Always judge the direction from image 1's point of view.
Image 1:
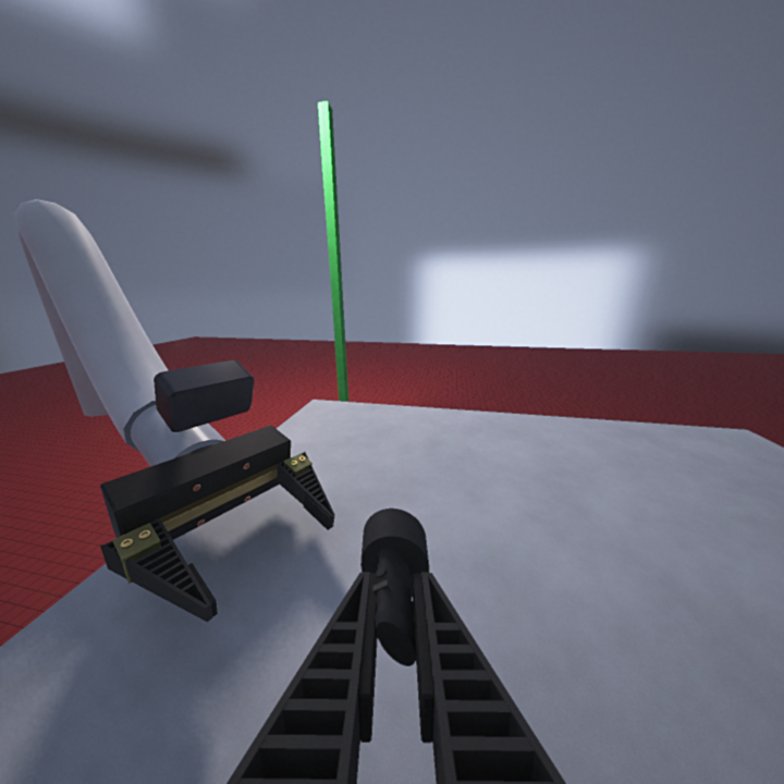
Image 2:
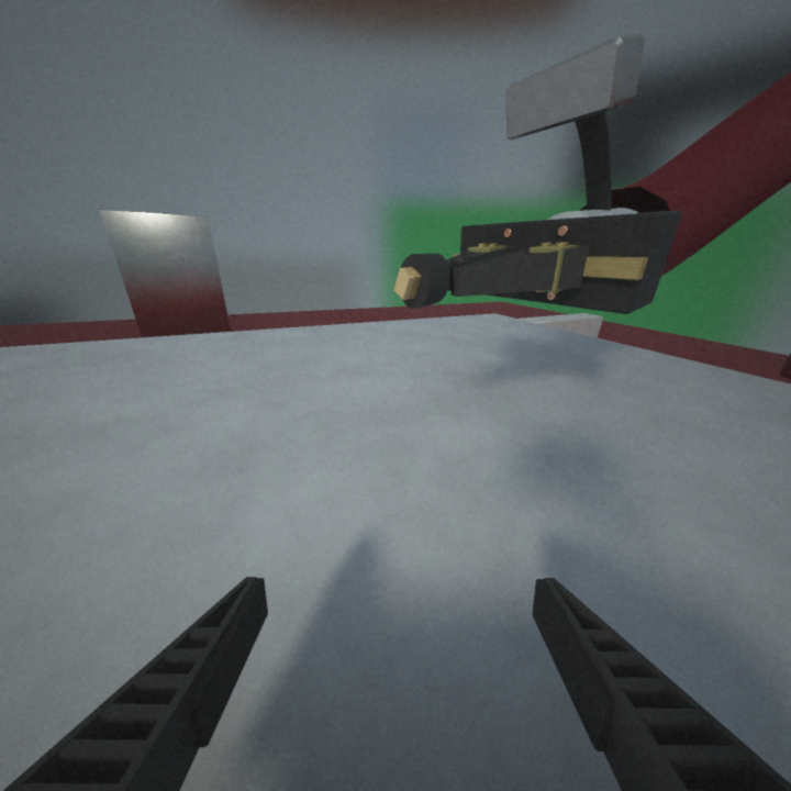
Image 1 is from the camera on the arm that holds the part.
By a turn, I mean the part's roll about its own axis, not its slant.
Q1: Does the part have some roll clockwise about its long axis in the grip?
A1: No

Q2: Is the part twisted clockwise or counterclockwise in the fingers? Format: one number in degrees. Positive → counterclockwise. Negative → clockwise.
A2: 28

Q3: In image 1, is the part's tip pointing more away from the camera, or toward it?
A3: Away
